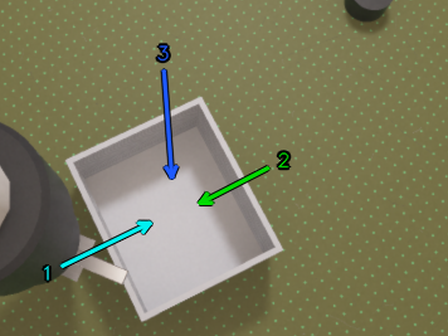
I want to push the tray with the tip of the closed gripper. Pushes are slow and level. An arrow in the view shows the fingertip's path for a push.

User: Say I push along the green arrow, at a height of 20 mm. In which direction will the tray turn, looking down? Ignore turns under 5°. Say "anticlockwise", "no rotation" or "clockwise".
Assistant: no rotation
